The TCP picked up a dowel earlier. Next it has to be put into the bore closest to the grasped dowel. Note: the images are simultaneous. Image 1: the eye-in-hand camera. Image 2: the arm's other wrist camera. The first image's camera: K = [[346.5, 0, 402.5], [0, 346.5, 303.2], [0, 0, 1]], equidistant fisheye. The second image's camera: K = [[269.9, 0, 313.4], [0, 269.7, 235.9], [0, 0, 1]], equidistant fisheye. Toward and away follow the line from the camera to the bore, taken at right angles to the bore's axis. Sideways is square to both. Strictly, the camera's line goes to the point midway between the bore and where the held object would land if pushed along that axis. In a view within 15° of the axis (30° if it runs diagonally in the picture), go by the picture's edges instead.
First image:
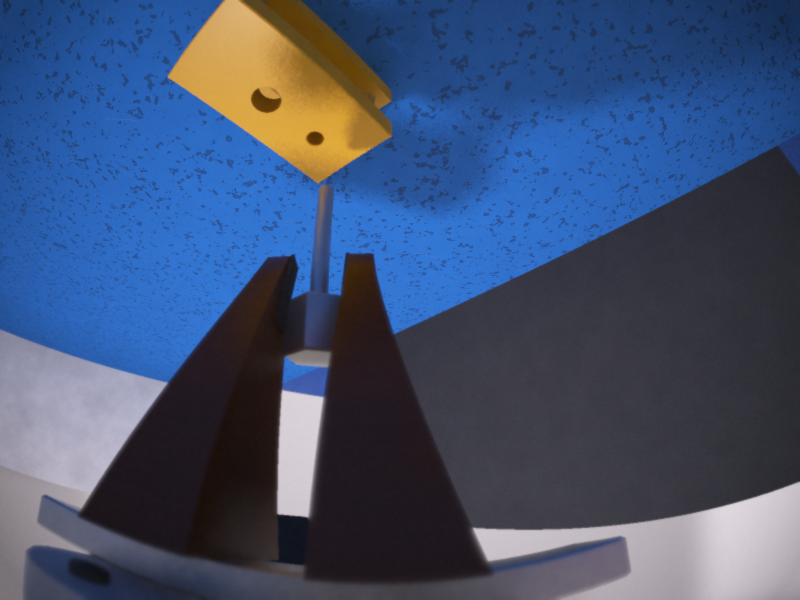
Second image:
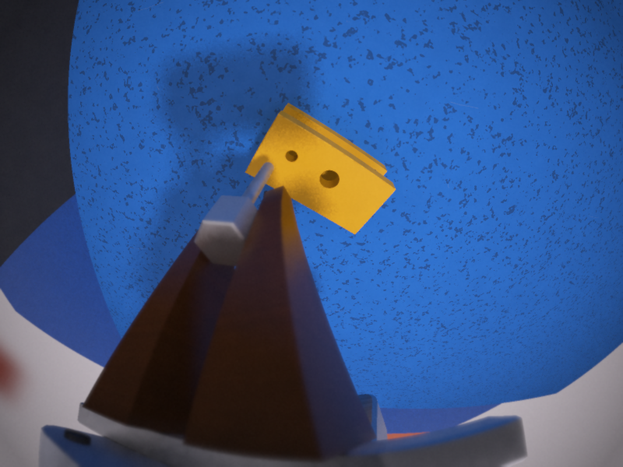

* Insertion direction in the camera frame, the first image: [-0.03, -0.89, 0.45]
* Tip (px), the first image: (326,190)
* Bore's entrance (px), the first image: (315,139)
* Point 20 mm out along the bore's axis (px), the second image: (284,176)
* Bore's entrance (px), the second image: (291,156)
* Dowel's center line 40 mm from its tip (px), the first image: (317,336)
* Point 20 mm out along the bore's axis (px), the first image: (304,186)
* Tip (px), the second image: (268,167)
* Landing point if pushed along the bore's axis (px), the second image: (276,151)
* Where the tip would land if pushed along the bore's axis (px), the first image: (333,149)
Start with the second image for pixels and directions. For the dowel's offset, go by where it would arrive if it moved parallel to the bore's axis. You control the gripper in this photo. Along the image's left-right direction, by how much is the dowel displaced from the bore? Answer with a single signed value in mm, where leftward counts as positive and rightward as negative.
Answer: +6.3 mm
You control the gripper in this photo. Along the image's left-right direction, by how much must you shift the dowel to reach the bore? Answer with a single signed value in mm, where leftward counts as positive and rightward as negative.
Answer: -6.3 mm
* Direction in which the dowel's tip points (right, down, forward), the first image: [-0.06, -0.91, 0.42]
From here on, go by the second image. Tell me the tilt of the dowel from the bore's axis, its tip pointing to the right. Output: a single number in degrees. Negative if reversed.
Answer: +2
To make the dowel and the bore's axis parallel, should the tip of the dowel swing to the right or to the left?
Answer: Left
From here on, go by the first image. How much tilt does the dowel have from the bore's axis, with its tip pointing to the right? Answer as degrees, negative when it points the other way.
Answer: -2
